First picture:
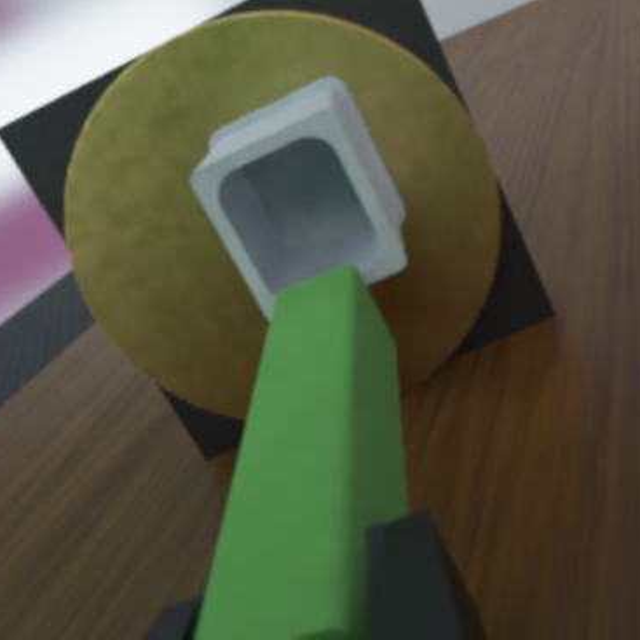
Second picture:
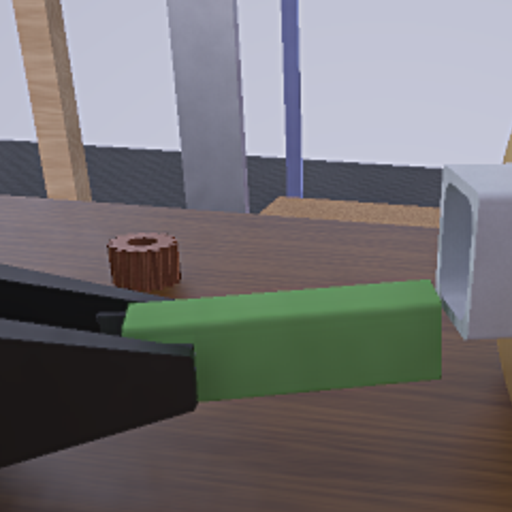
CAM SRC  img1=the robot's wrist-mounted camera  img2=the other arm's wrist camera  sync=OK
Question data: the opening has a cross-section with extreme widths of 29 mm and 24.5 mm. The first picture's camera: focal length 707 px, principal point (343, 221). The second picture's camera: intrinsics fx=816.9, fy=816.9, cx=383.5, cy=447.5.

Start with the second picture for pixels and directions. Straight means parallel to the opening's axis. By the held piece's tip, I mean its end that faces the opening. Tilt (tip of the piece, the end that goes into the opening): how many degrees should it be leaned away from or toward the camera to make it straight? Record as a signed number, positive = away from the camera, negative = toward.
4°

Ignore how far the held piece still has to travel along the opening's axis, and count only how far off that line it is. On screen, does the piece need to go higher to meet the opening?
Yes

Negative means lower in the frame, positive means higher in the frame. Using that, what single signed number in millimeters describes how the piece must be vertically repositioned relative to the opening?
+19 mm

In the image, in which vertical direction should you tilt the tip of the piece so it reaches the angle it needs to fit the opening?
Down

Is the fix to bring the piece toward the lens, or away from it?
Toward the lens, 9 mm.

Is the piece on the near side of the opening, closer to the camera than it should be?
No

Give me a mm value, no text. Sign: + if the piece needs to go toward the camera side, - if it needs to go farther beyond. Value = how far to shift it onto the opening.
9
